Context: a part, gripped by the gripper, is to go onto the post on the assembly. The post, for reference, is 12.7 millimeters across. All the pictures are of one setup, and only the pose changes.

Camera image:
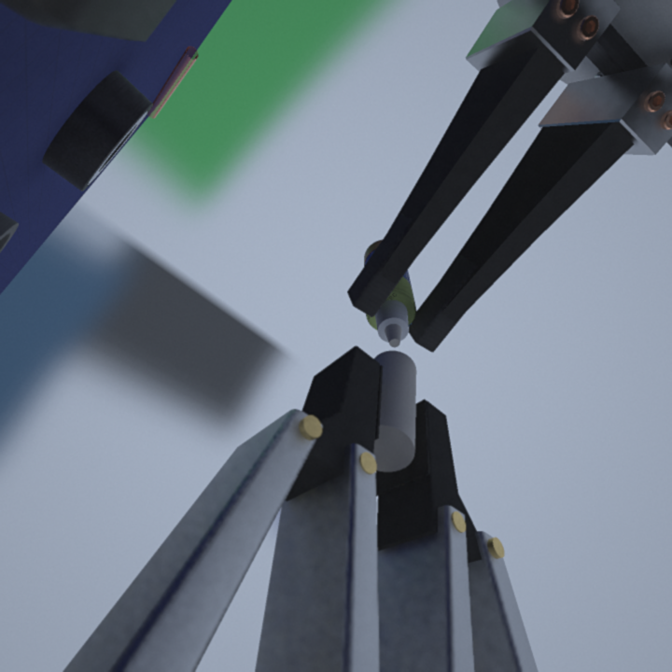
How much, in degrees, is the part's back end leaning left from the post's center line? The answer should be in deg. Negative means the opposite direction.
6.6
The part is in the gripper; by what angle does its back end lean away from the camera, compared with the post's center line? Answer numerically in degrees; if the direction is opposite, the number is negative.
-9.5

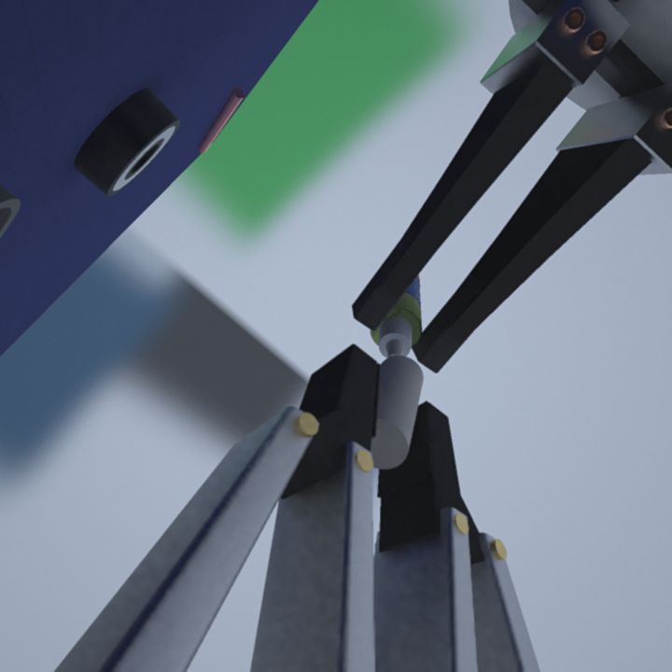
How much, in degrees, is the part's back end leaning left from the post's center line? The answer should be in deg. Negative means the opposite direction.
7.8
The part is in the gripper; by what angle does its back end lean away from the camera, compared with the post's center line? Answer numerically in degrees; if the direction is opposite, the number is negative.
-7.4

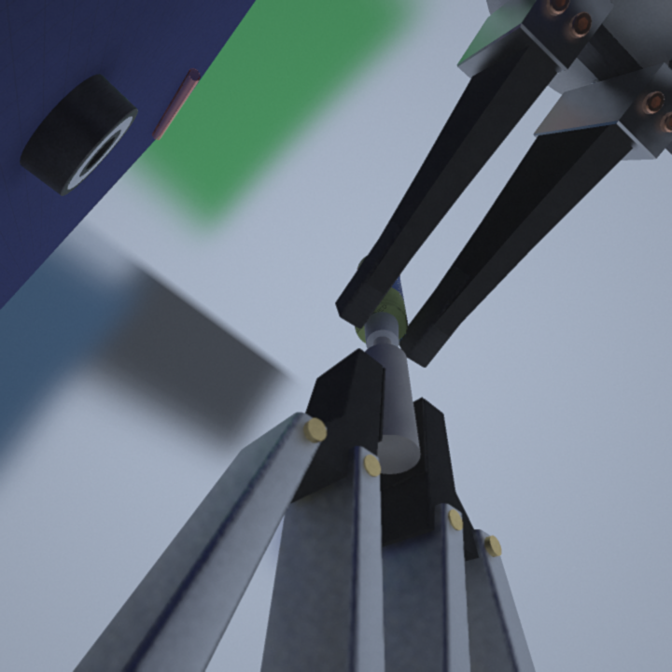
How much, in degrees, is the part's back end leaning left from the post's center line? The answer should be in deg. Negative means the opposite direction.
0.0
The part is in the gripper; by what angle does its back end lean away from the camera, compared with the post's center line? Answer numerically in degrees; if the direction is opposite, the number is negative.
2.8

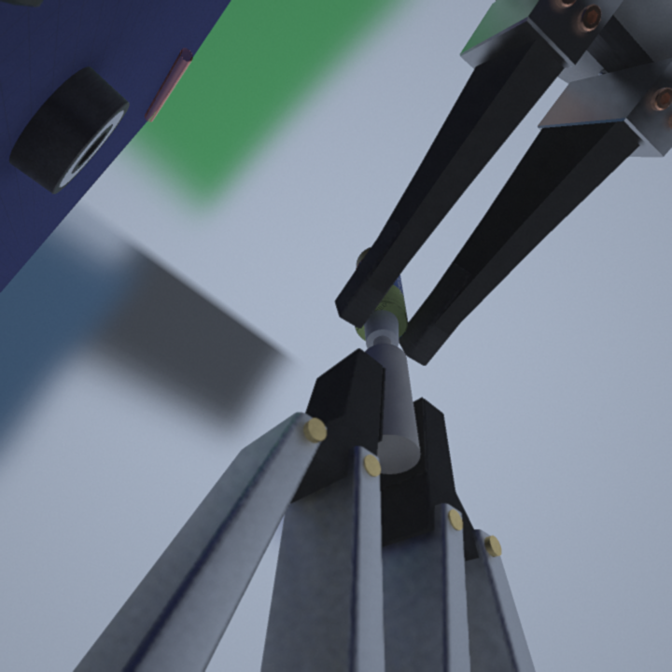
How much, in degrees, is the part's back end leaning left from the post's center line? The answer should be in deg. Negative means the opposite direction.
0.0
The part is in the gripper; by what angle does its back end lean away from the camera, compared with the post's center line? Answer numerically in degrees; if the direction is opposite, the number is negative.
0.0
